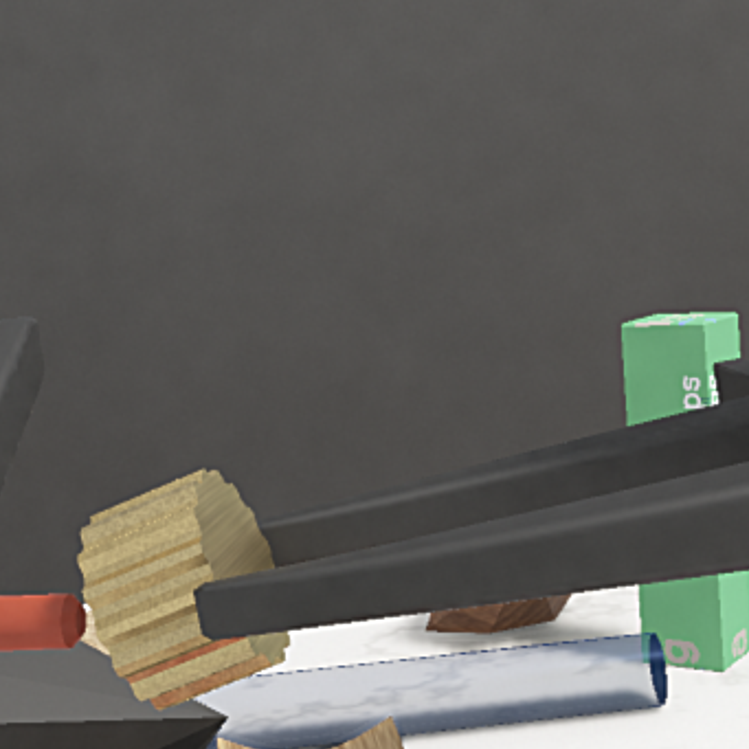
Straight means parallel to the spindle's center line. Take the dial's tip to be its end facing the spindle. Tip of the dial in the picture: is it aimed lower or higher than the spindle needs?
lower
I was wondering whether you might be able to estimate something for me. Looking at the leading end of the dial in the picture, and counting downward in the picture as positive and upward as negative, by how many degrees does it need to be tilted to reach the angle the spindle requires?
-18.5°
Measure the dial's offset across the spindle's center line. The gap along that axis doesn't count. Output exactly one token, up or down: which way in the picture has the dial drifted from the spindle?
up
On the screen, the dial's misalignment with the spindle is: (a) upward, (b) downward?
(a) upward
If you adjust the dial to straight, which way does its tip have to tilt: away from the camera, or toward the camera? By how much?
Toward the camera, 5.2 degrees
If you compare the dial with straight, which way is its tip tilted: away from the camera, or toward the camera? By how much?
Away from the camera, 5.2 degrees
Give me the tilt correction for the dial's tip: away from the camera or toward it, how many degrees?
Toward the camera, 5.2°
